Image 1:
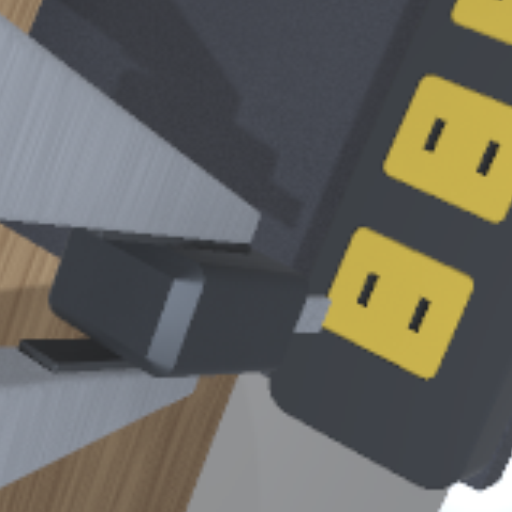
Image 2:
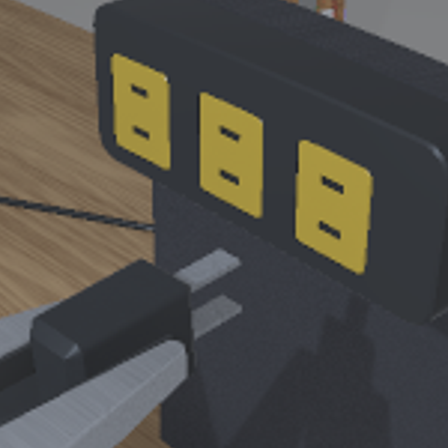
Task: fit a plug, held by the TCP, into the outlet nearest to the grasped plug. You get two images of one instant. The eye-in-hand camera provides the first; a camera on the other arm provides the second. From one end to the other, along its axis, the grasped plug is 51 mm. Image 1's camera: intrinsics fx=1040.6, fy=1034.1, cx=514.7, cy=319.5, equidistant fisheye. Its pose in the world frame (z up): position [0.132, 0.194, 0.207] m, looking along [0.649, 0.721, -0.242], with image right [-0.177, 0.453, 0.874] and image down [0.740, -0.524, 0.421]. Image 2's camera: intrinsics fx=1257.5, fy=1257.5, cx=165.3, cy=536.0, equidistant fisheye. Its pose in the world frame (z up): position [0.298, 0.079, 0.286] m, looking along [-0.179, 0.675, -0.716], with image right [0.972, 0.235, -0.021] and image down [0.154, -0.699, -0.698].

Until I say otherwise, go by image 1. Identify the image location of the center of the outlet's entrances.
(393, 301)

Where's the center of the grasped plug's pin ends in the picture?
(294, 300)

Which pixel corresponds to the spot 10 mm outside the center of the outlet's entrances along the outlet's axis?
(374, 301)

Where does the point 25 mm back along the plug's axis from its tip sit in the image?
(215, 295)

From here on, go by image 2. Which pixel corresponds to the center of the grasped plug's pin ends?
(231, 279)

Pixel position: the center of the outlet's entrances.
(331, 207)

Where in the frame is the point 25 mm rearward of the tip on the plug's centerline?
(147, 328)

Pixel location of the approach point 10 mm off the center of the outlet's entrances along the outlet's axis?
(302, 221)

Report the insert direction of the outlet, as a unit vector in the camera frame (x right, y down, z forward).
[0.75, -0.48, 0.45]

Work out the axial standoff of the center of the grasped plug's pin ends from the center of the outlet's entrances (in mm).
35

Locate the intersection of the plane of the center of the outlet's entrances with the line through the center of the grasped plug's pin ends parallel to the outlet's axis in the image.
(336, 225)

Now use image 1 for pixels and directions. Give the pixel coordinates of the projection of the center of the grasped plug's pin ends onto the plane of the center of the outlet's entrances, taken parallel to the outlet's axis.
(372, 302)

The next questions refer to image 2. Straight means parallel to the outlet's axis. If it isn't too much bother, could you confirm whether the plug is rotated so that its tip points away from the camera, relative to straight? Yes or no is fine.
No

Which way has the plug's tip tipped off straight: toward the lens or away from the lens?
Toward the lens, by 2°.

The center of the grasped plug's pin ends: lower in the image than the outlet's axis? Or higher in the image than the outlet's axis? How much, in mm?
4 mm lower

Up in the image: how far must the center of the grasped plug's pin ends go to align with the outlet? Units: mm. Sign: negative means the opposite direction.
4

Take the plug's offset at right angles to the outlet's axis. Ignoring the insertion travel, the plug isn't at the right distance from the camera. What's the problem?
It's too far from the camera.

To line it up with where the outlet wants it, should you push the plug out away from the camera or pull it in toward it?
Pull in

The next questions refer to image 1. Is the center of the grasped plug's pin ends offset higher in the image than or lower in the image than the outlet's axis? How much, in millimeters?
0 mm
